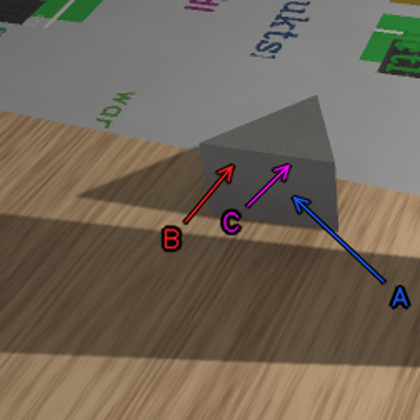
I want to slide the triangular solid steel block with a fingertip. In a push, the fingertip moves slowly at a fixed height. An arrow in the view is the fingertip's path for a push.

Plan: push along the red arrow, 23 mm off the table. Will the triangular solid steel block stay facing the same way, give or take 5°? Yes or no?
No
